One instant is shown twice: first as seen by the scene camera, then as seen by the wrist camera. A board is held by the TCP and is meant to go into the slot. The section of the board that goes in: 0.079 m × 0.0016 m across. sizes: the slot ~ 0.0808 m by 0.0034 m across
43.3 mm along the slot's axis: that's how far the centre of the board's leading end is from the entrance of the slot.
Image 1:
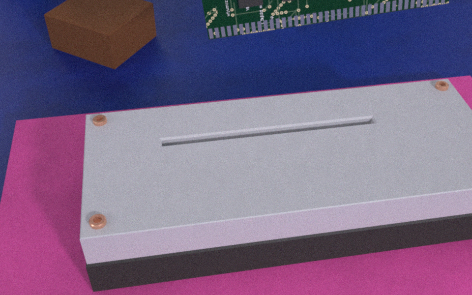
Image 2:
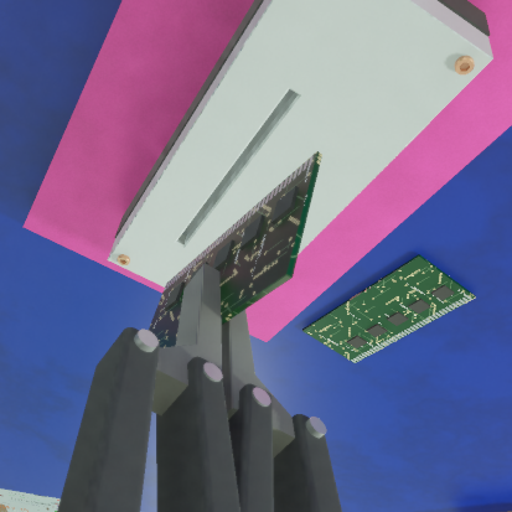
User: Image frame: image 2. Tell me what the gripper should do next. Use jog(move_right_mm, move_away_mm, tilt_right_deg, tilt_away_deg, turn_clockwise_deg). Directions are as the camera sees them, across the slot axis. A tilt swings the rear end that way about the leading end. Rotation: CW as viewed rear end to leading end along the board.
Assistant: jog(-4.2, 17.5, 5, -6, -5)
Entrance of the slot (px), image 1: (270, 130)
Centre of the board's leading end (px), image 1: (327, 20)
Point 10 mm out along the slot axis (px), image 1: (271, 109)
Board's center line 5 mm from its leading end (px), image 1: (327, 6)
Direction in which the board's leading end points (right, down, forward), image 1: [0.12, 0.75, 0.65]
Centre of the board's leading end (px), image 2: (232, 228)
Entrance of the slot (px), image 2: (229, 178)
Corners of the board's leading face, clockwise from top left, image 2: (169, 280), (312, 154), (318, 158), (173, 282)
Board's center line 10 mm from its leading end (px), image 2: (223, 254)
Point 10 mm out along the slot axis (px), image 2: (225, 196)
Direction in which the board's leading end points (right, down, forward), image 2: [0.25, -0.78, 0.57]
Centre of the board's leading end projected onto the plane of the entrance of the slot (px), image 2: (250, 140)
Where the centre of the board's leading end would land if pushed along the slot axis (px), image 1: (314, 122)

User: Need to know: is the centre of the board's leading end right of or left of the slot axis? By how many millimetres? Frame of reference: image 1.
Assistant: Right, 16.4 mm

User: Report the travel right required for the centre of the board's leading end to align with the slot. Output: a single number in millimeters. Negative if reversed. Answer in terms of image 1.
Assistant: -16.4
